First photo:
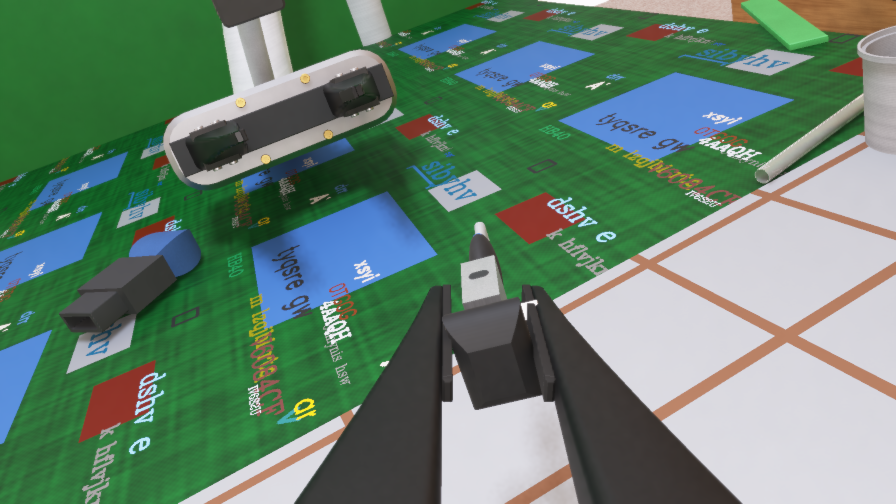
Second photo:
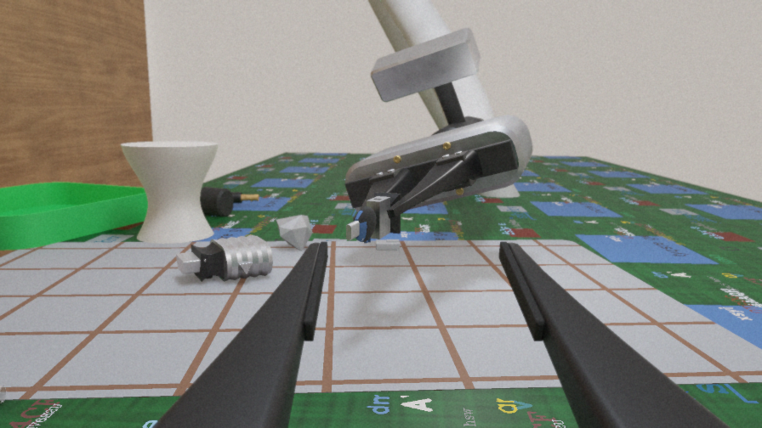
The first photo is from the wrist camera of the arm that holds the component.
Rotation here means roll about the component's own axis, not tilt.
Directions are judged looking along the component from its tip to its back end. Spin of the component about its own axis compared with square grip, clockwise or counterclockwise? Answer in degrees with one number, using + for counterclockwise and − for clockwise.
-17

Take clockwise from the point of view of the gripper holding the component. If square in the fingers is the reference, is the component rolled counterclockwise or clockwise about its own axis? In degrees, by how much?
counterclockwise, 17°

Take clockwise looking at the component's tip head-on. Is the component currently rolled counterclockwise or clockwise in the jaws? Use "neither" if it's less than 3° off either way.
clockwise
